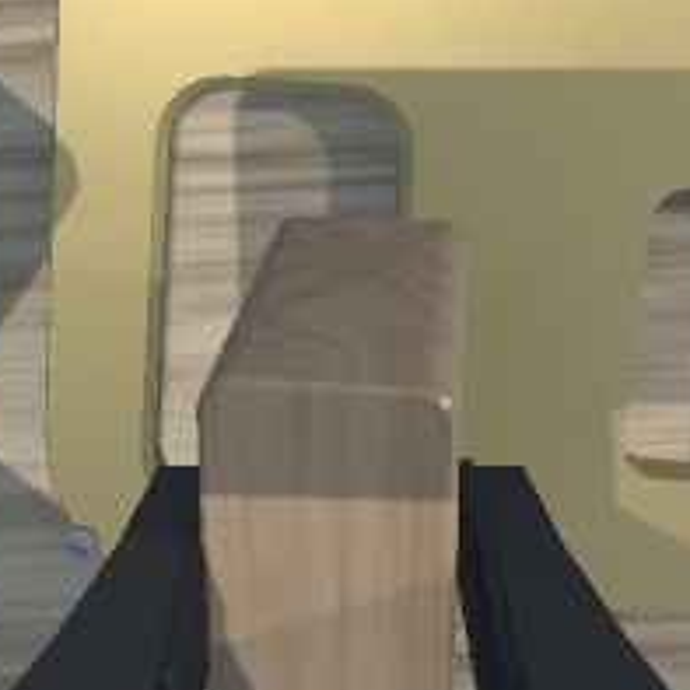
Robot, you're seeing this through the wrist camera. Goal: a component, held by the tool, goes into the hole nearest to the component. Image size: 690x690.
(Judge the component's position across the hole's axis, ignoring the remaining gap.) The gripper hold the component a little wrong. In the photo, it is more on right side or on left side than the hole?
Right side
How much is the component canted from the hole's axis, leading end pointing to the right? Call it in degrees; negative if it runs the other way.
+6
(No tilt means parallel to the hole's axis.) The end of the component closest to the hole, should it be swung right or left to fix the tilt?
It should be swung left.
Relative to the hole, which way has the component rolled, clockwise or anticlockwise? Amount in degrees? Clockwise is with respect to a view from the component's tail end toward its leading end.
Anticlockwise, 4°
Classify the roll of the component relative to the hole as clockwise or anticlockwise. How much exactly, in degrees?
Anticlockwise, 4°
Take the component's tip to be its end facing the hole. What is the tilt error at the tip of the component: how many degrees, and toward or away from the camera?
5° toward the camera
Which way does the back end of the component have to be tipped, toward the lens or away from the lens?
Toward the lens
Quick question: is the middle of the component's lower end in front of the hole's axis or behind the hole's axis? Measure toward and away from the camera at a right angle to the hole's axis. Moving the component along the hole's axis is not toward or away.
Behind
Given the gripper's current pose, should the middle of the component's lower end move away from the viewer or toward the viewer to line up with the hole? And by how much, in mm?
Toward, 6.3 mm
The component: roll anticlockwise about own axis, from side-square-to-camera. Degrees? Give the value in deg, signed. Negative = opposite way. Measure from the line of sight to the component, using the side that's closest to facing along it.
+9
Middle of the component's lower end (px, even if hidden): (368, 412)
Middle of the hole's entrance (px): (274, 309)
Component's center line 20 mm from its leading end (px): (350, 514)
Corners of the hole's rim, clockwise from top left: (169, 84), (407, 101), (372, 519), (150, 504)
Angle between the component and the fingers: 8°
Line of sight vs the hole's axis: 20°
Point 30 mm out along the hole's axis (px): (258, 410)
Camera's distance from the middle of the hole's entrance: 15.4 cm
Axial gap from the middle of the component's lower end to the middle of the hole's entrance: 15.4 mm
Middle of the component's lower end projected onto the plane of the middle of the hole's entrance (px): (365, 360)
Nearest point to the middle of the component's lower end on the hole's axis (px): (267, 355)
